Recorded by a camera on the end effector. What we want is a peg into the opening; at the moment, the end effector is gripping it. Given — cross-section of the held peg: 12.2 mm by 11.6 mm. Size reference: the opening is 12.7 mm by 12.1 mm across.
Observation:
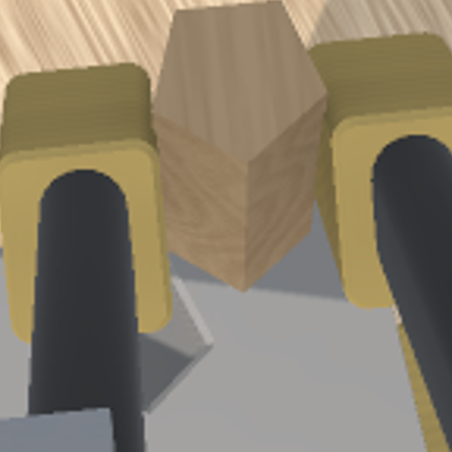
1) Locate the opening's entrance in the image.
x=136, y=333

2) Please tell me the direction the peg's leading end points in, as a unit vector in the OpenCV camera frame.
[0.02, 0.51, 0.86]

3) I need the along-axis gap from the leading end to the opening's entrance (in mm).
26.8 mm

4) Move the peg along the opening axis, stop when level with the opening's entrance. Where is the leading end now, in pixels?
x=235, y=314

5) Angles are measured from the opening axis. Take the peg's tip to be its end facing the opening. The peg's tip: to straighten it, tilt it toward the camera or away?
Toward, by 2°.

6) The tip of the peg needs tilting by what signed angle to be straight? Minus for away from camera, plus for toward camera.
+2°

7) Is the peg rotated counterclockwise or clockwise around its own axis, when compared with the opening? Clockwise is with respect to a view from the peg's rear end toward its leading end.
Clockwise

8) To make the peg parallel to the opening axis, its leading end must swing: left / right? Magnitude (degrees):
0°

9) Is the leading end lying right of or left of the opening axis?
Right

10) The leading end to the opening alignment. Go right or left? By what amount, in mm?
Left, 9.4 mm

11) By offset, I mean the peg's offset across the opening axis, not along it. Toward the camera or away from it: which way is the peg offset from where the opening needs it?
Away

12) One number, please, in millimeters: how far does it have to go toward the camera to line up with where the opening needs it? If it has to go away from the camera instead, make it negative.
+1.0 mm
